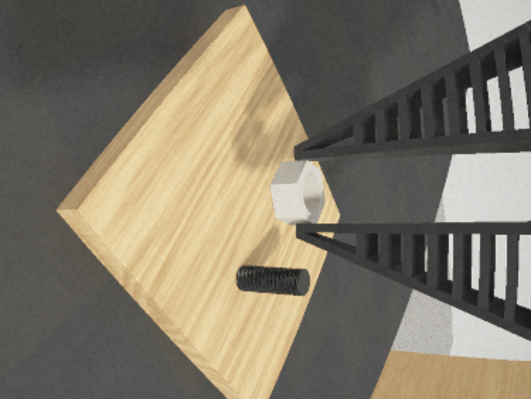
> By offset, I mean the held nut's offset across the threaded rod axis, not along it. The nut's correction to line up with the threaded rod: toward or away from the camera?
Away
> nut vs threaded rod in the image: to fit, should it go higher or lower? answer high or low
low
